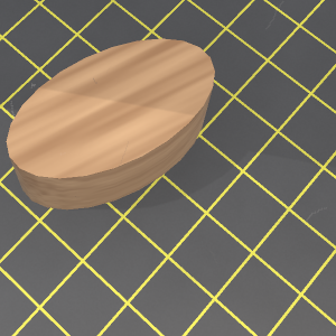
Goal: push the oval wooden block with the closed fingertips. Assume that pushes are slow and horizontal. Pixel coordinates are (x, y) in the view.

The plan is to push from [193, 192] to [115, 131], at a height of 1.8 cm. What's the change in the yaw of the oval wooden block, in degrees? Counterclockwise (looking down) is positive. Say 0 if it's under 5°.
0
